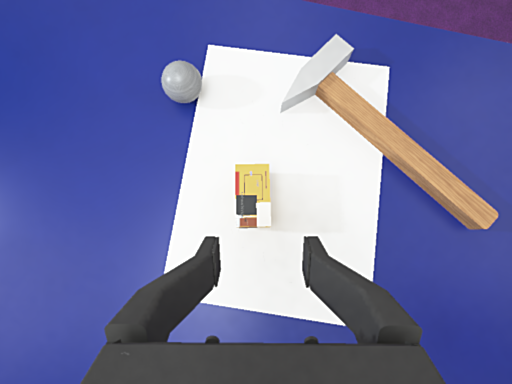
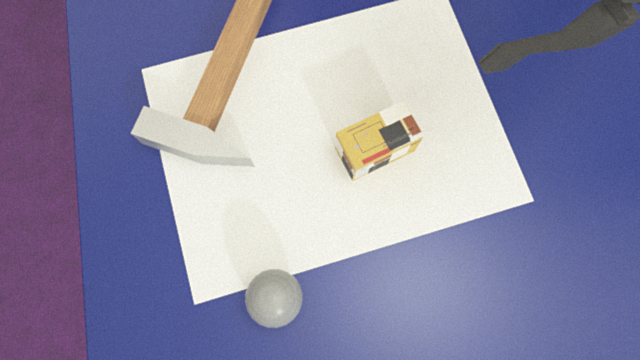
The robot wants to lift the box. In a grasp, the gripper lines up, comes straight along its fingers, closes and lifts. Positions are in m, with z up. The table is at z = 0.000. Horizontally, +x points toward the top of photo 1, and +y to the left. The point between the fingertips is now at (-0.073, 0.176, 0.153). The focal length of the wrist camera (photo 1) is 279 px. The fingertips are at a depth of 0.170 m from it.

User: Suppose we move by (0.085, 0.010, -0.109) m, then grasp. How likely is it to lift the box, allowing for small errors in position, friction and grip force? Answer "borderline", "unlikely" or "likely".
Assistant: borderline

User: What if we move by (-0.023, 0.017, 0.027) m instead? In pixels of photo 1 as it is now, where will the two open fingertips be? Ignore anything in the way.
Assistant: (178, 301) and (277, 302)

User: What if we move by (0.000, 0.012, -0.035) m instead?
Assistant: (210, 250) and (278, 250)

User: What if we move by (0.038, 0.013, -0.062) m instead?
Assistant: (217, 203) and (275, 202)

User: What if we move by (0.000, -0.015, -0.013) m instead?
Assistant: (246, 252) and (323, 252)
